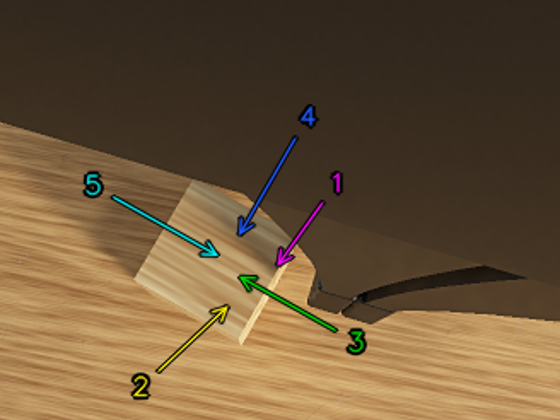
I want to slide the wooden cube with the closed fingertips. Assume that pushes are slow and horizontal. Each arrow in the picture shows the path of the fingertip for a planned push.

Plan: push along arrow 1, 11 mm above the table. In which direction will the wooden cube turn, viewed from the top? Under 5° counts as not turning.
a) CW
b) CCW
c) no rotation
a
